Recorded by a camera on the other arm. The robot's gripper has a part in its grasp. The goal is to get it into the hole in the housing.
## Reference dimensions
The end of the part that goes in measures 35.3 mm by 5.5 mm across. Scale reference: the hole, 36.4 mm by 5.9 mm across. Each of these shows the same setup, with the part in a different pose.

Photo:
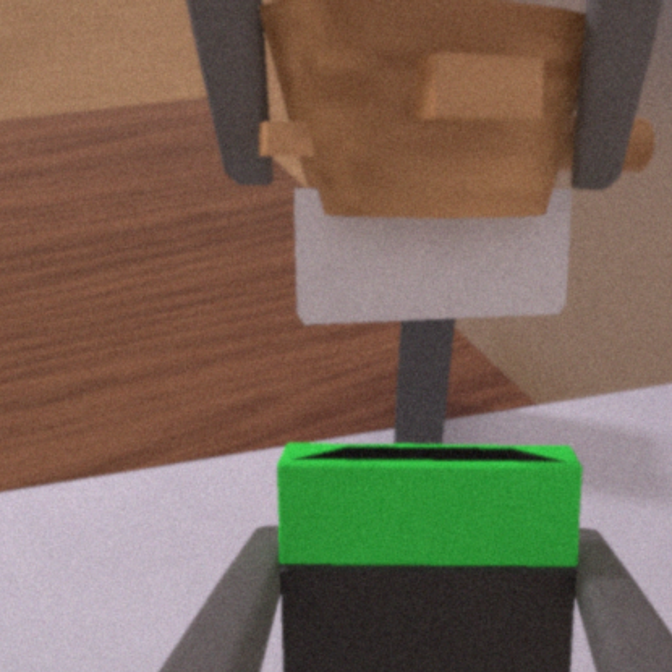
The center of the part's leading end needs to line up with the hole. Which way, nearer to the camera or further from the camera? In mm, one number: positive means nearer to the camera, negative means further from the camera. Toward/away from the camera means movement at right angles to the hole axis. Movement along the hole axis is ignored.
0.1
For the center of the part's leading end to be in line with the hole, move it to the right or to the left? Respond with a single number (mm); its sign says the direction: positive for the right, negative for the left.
0.1
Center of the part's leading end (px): [430, 315]
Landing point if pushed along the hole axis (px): [429, 453]

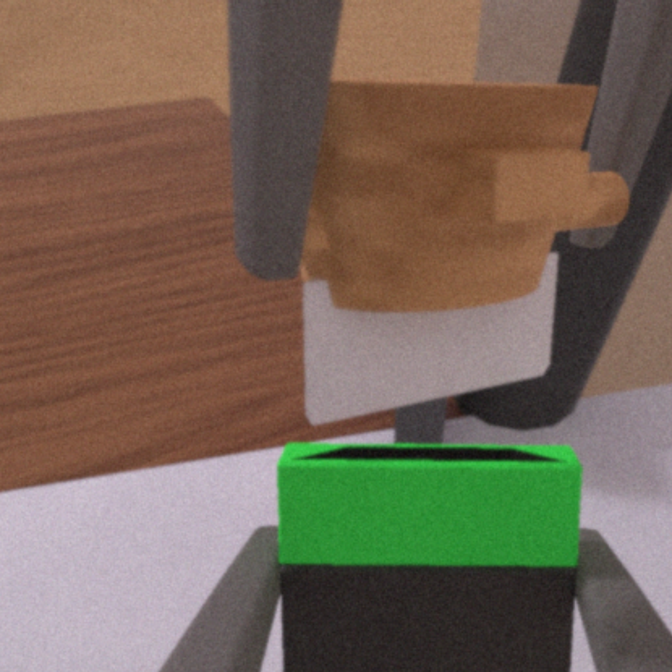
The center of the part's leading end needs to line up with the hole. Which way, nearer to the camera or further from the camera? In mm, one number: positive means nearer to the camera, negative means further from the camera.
-8.1
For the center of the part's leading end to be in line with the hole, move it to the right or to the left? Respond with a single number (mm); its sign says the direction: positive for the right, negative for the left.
0.7
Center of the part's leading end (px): [425, 391]
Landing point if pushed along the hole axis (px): [424, 474]

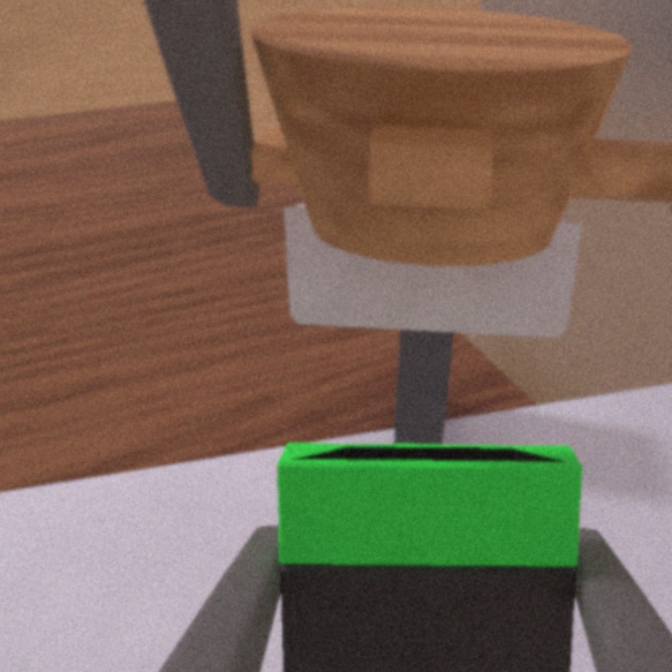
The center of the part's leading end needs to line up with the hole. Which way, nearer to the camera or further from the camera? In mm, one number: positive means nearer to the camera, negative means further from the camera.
2.3
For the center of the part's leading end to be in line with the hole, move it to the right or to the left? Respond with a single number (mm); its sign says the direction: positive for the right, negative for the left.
0.4
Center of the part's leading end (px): [428, 320]
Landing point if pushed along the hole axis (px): [426, 448]

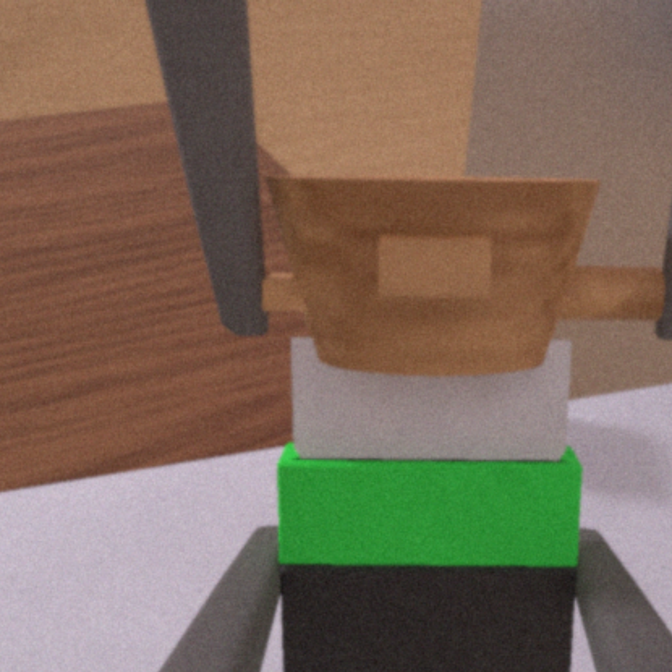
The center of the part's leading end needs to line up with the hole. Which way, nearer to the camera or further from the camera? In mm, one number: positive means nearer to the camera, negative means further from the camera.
0.0
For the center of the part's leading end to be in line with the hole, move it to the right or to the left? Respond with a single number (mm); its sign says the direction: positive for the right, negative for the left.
0.0
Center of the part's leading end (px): [429, 452]
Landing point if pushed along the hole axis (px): [429, 453]

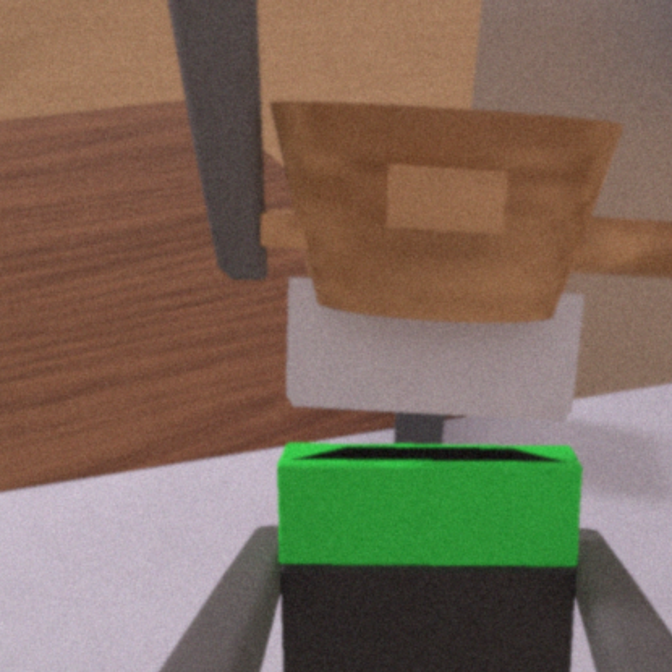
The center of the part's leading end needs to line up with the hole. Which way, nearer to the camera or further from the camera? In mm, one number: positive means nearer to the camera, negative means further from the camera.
-4.1
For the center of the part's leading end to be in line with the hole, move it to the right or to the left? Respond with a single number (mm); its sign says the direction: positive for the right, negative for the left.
0.2
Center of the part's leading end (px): [428, 407]
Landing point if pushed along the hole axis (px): [428, 463]

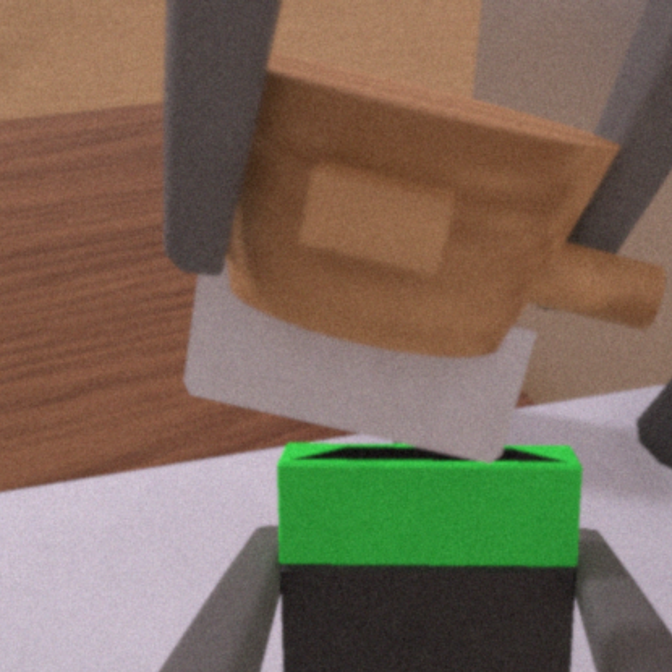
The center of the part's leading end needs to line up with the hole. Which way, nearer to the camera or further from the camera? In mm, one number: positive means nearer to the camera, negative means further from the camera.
-16.4
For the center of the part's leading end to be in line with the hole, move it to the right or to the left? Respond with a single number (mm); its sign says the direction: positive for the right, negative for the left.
10.3
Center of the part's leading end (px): [344, 419]
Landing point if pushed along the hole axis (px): [345, 499]
